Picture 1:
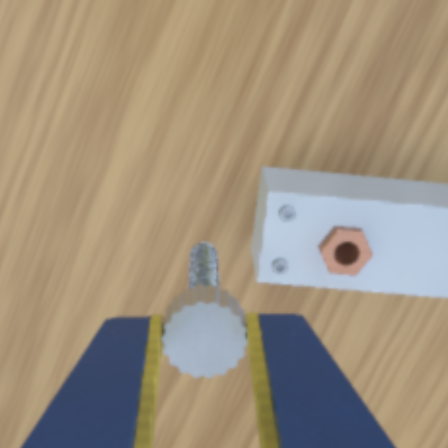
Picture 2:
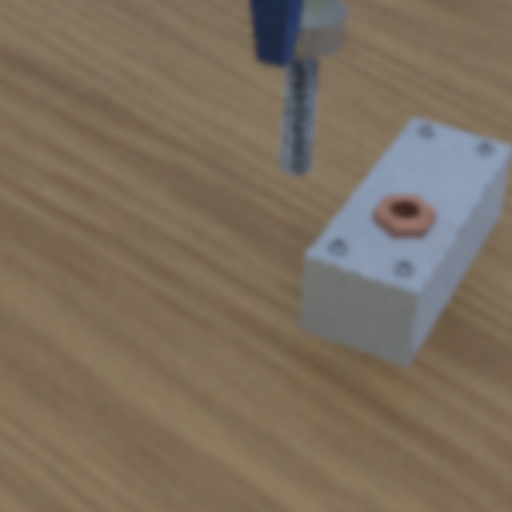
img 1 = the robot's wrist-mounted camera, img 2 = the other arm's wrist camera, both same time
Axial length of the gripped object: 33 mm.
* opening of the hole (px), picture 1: [346, 253]
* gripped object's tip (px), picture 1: [203, 254]
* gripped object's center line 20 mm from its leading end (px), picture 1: [204, 301]
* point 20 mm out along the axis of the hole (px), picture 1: [364, 290]
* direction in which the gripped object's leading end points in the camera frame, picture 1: [-0.02, -0.24, 0.97]
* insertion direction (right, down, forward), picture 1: [-0.02, -0.24, 0.97]
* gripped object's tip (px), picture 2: [295, 167]
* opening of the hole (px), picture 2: [405, 209]
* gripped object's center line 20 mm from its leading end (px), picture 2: [301, 73]
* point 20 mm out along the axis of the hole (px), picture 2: [415, 132]
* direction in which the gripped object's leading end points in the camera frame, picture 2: [-0.10, 0.76, 0.64]
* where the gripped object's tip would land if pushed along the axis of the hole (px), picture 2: [286, 292]
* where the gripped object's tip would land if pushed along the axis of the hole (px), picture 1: [202, 203]

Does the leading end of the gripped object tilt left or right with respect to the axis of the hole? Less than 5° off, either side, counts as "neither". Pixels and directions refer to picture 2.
neither

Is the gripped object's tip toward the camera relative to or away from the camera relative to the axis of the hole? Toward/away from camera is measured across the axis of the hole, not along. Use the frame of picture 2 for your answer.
toward

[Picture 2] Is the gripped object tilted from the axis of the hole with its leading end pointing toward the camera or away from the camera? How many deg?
0°

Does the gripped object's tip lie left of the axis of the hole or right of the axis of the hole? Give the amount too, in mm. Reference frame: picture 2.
left, 23.1 mm

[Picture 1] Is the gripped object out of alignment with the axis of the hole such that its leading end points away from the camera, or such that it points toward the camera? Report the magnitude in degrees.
0°
